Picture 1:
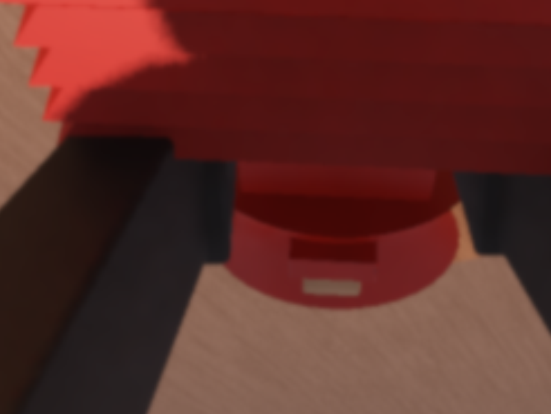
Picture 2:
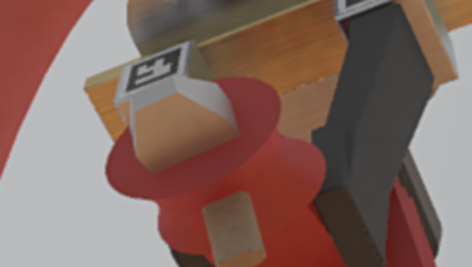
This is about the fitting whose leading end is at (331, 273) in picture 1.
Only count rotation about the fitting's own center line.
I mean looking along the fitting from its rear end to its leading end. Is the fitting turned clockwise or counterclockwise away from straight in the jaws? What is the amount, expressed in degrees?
Clockwise, 5°

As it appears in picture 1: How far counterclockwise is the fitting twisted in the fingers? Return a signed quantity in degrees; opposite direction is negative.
-5

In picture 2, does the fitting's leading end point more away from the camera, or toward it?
Toward

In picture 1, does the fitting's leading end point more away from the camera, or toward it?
Away

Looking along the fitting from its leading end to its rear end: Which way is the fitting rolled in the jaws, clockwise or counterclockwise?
Counterclockwise
